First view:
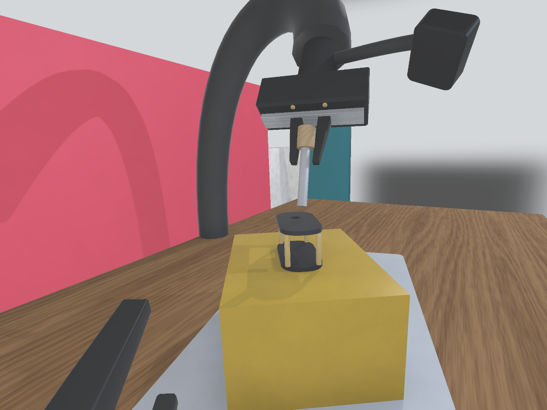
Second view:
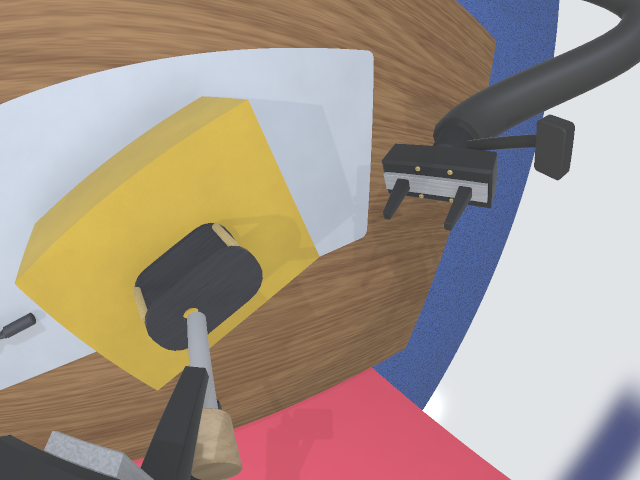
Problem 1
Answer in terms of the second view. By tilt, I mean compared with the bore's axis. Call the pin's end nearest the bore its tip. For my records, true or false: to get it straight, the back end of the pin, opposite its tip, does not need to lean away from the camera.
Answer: False
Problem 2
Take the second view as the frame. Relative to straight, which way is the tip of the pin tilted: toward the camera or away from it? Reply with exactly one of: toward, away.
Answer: away
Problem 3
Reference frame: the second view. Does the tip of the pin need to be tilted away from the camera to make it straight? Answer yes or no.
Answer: no
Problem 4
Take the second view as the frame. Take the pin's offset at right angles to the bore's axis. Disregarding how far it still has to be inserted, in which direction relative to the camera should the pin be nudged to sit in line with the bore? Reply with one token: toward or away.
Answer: away
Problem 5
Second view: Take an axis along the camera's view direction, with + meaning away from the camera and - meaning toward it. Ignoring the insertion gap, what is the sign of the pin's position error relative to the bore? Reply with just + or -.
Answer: -
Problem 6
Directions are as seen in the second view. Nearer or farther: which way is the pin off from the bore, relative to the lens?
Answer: Nearer
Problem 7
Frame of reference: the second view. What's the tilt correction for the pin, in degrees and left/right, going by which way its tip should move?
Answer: 17° left
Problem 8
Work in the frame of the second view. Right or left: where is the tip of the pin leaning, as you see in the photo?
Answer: right
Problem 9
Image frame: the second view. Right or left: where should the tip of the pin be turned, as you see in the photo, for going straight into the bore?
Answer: left
